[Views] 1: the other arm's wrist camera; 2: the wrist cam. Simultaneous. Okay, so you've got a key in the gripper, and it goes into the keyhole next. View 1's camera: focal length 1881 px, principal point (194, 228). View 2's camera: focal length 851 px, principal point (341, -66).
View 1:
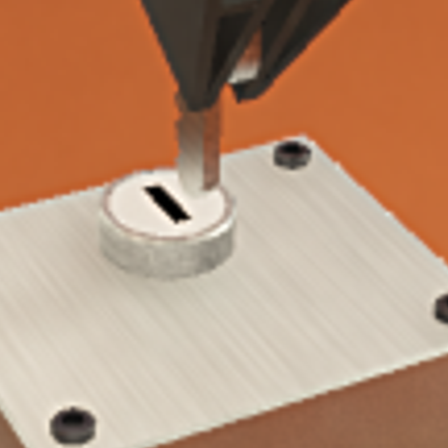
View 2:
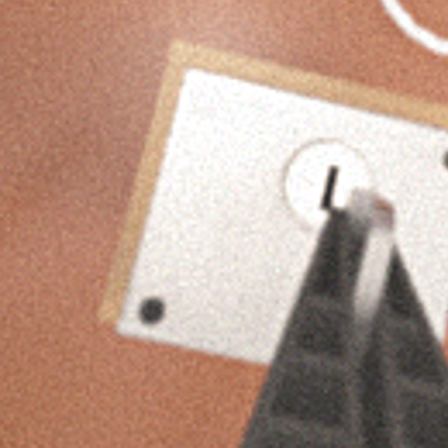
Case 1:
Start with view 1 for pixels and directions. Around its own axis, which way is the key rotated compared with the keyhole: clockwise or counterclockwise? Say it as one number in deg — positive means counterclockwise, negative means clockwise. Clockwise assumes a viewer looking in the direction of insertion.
-2
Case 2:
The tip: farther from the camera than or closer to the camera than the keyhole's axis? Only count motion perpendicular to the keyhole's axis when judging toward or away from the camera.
Closer
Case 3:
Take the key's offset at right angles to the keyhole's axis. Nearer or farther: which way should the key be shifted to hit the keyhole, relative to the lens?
Farther
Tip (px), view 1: (194, 193)
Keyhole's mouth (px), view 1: (167, 203)
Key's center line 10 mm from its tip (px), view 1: (196, 121)
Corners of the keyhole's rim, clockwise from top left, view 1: (141, 188), (160, 183), (193, 219), (174, 224)
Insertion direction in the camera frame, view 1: [-0.03, 0.83, 0.56]
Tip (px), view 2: (323, 232)
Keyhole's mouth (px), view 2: (329, 187)
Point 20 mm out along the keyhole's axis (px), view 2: (345, 205)
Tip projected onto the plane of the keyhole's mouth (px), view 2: (319, 225)
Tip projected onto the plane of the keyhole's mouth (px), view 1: (192, 232)
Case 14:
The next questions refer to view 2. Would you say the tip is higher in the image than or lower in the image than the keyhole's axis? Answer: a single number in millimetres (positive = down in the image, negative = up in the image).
6.9
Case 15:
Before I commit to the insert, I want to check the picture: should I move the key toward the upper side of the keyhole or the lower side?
Move it toward the upper side in the picture.
